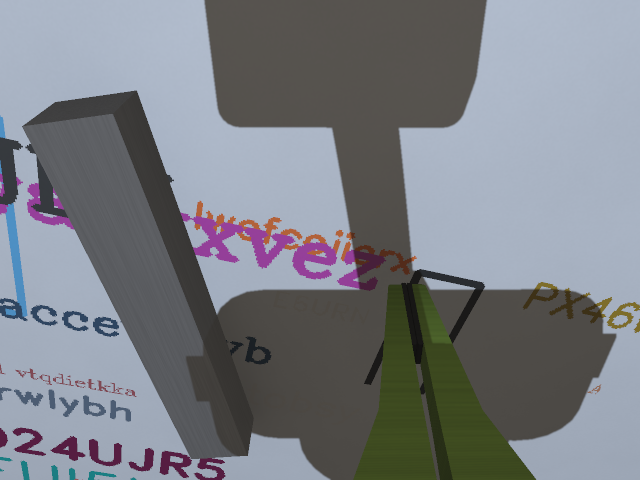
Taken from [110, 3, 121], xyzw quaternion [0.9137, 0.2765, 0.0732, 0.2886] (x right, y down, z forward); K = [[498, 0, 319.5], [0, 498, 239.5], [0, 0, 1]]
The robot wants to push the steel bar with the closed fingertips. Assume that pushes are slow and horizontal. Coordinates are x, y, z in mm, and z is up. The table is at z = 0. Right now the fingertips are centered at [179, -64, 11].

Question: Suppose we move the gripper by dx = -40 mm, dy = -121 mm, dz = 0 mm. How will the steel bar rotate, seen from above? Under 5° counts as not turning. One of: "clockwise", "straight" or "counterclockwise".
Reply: clockwise

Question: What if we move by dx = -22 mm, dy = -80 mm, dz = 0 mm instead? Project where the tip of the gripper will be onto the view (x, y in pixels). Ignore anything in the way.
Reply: [212, 407]

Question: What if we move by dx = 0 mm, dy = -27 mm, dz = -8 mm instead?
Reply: [350, 328]
